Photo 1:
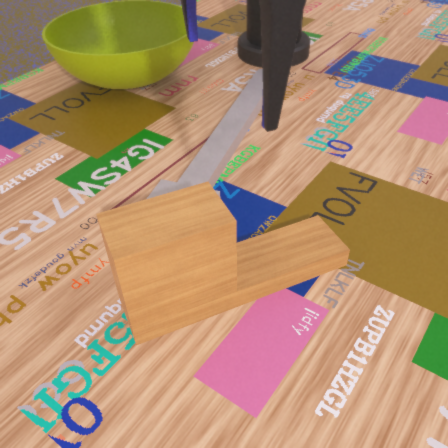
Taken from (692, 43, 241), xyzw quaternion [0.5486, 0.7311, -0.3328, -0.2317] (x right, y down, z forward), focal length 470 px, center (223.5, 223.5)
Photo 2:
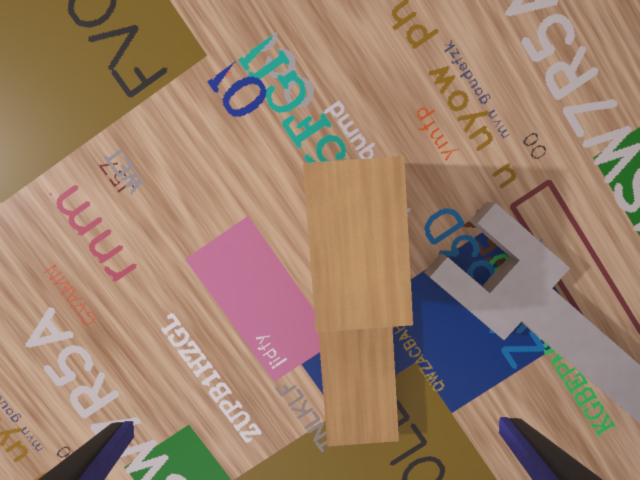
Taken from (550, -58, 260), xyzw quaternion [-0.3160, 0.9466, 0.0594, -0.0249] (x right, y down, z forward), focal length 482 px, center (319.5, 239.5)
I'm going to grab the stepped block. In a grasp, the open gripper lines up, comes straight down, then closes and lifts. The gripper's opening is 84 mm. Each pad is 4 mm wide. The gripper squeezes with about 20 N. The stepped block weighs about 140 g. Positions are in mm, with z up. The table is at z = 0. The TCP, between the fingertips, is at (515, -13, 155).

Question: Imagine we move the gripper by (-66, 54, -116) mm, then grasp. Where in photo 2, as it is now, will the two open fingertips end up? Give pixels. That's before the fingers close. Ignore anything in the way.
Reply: (272, 464) and (443, 463)

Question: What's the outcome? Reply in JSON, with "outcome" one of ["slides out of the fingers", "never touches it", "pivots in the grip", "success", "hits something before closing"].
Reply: {"outcome": "never touches it"}

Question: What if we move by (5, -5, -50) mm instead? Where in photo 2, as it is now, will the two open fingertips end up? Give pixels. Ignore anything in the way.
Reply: (187, 330) and (439, 328)

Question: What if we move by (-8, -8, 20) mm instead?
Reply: (153, 473) and (594, 468)
